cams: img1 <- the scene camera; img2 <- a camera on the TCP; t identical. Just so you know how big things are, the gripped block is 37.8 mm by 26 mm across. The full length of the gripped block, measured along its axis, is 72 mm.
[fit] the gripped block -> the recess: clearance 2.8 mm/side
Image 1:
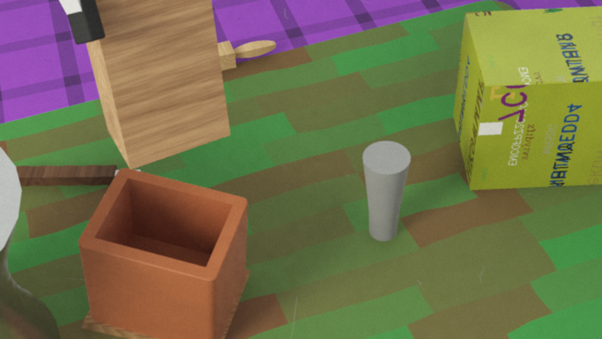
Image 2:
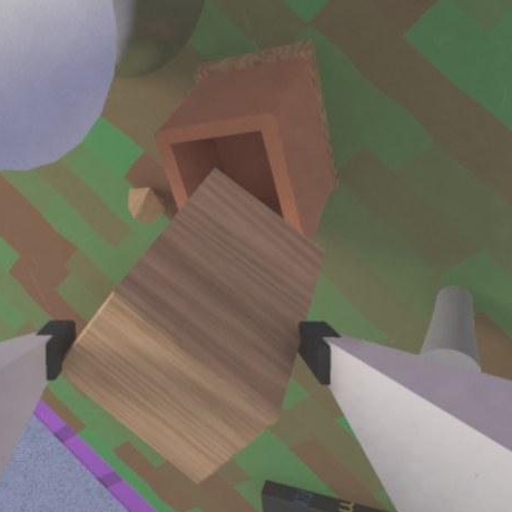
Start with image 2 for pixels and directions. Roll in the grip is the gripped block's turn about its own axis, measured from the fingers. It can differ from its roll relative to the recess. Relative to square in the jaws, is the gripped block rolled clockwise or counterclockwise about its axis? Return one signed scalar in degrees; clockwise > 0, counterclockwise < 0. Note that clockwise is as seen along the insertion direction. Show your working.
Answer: Across its tip, its midline runs from [191, 201] to [294, 279]
Square in the fingers, that would run from [181, 232] to [308, 247]
So it's rolled about 35° clockwise
Answer: 35
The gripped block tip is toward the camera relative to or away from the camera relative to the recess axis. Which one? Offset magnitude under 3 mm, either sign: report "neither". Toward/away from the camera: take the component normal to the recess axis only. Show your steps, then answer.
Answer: Image 2: tip at [242, 239], recess at [230, 195]
Image 1: tip at [168, 134], recess at [165, 220]
Let g be the gap along the axis, d the offset away from image 2's camera, and s the offset to the right in image 2
s ≈ 9.6 mm
In image 2 it looks 9.6 mm out along the axis: 0.58 g + 0.81 d - 0.03 s = 9.6
In image 1 it looks 31.3 mm out along the axis: 0.64 g - 0.67 d + 0.37 s = 31.3
Solving: g = 32.1 mm, d = -10.8 mm
Answer: Toward
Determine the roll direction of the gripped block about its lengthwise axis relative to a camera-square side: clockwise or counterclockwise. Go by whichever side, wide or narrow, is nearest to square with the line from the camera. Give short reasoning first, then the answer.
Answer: Across its tip, its midline runs from [191, 201] to [294, 279]
Square to the camera, that would run from [186, 209] to [301, 270]
So it's rolled about 11° clockwise
Answer: Clockwise
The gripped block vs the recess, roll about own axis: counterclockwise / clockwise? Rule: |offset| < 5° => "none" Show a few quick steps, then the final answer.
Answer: Across its tip, its midline runs from [191, 201] to [294, 279]
Matched to the recess, that would run from [229, 180] to [255, 295]
So it's rolled about 42° counterclockwise
Answer: Counterclockwise
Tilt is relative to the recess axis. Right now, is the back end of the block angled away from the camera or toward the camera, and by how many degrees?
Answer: Toward the camera, 10 degrees
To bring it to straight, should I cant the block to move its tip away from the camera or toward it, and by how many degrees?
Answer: Tip toward the camera, 10°
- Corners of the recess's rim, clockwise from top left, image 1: [127, 178], [233, 204], [205, 267], [94, 237]
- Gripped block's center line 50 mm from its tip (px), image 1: [144, 12]
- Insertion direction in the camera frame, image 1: [-0.07, 0.68, 0.73]
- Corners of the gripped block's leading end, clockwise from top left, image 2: [215, 169], [323, 250], [267, 305], [169, 230]
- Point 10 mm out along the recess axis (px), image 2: [221, 210]
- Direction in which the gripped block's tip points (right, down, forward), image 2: [0.41, -0.40, 0.82]
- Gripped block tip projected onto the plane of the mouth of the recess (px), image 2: [269, 184]
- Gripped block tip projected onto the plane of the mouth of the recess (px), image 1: [172, 192]
